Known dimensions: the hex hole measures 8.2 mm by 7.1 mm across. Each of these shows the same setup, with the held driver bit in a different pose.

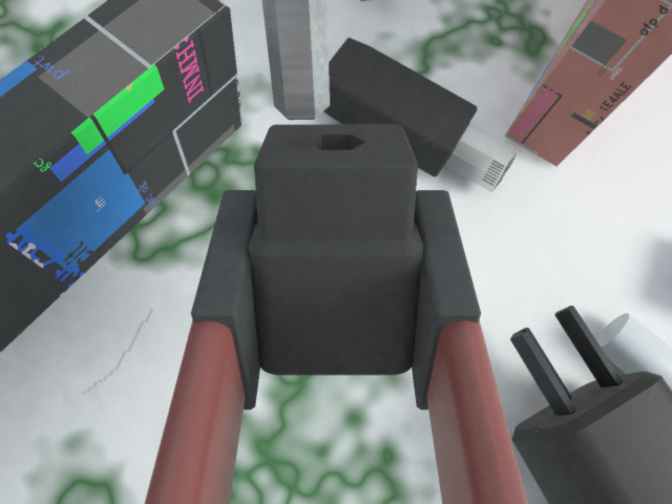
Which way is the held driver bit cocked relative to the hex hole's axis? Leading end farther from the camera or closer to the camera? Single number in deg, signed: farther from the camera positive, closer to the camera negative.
16.3
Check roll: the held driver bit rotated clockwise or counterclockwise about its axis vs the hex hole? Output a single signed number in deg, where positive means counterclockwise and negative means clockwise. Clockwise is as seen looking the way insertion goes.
0.0
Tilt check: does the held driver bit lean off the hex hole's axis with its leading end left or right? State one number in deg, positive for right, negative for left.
1.7

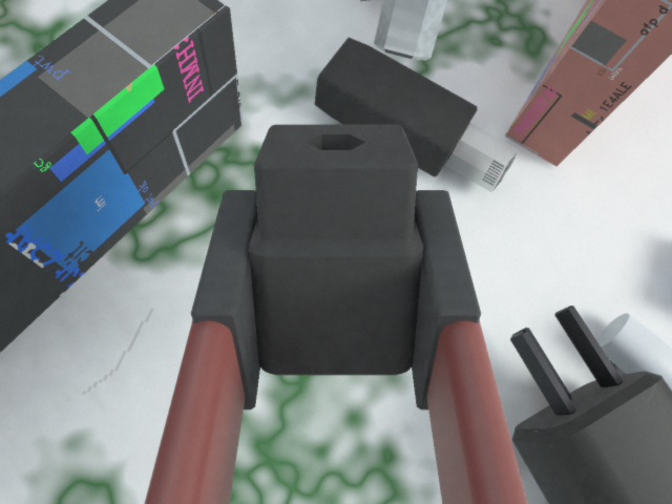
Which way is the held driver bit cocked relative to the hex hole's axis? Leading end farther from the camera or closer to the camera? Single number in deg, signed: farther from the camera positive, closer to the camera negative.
-0.9
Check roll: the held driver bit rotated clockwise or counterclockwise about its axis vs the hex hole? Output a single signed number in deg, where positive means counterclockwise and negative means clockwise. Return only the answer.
-13.9
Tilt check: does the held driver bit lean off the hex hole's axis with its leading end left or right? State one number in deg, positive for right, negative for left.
-12.0

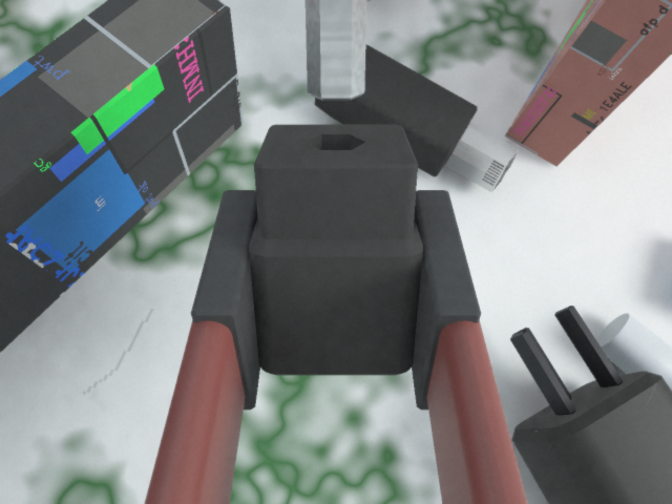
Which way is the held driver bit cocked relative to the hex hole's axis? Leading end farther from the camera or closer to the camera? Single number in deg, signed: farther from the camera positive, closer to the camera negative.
0.0
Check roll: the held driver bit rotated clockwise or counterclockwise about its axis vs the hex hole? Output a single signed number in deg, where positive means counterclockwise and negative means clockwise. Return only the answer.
0.0
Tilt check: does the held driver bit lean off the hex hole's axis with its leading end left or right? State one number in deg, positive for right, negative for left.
0.0

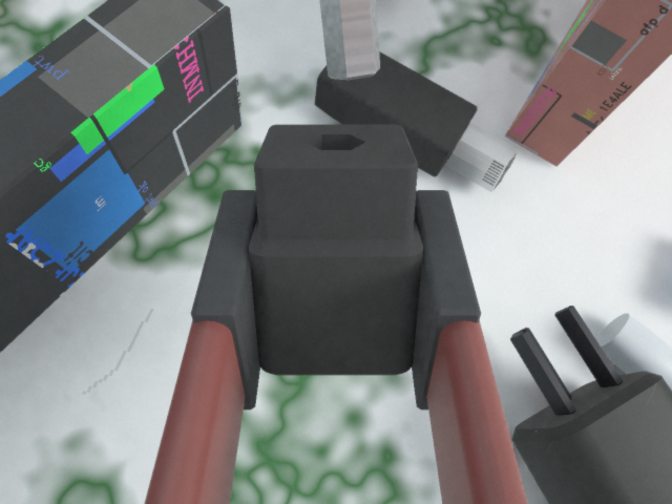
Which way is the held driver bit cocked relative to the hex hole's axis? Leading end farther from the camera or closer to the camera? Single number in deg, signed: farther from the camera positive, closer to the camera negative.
0.2
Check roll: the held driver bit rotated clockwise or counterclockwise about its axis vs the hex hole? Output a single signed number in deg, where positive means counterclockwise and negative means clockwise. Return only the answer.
13.3
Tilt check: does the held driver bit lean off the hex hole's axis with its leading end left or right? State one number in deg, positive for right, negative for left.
6.1

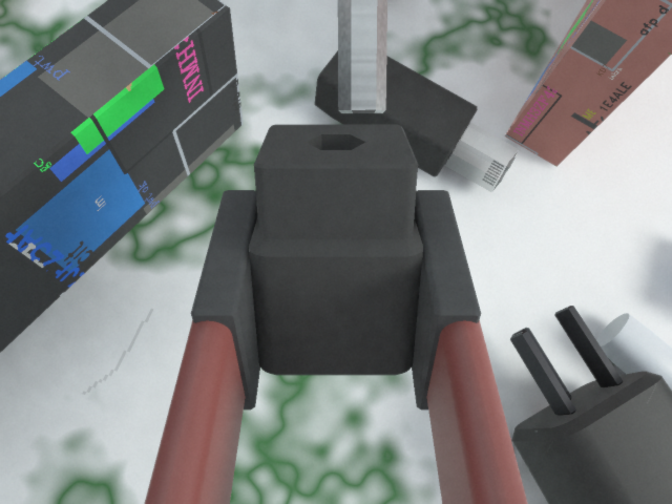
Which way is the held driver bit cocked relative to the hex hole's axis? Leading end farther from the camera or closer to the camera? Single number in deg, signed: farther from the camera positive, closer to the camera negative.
-14.2
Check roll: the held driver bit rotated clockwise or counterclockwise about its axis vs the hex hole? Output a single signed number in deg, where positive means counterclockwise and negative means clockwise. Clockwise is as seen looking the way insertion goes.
1.3
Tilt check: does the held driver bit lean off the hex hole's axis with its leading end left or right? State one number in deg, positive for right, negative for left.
0.8

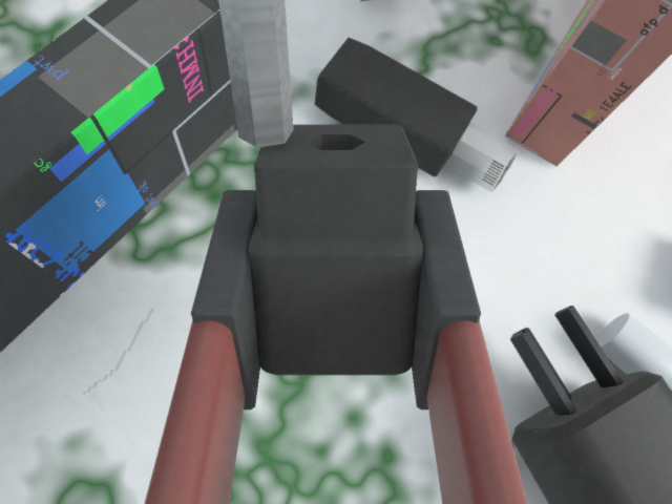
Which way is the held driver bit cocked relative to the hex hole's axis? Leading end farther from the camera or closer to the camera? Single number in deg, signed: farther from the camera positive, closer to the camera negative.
13.1
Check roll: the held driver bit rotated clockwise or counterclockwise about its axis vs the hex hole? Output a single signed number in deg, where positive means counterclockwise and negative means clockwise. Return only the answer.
15.6
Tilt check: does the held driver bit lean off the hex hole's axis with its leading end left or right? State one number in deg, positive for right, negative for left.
1.3

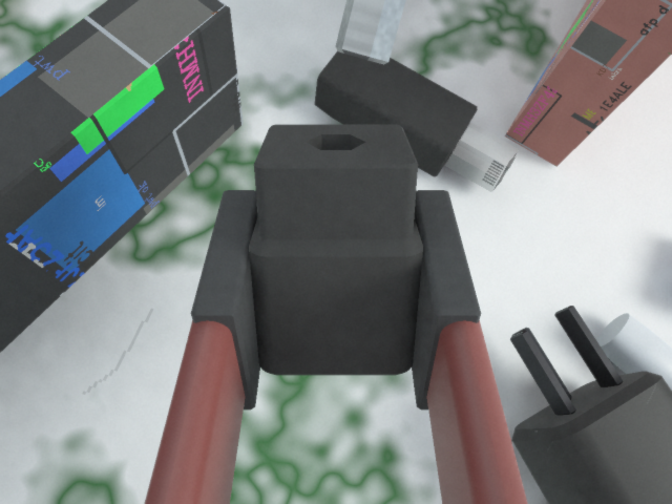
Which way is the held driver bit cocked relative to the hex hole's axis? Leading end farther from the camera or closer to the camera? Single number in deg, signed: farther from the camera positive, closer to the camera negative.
-7.1
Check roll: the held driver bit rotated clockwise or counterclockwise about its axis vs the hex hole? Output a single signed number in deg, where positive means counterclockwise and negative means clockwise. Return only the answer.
-17.2
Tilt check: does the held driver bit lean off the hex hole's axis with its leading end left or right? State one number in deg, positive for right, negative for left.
-14.5

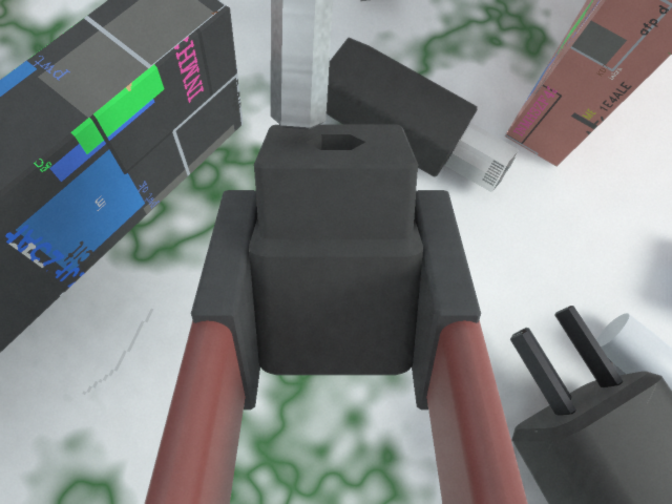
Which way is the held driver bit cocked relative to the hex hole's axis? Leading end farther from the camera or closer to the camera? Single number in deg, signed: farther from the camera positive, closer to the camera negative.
3.6
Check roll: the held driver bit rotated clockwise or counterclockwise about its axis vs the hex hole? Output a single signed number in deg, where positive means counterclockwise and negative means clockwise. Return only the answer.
-2.4
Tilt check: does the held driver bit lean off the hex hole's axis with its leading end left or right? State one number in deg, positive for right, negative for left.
-3.8
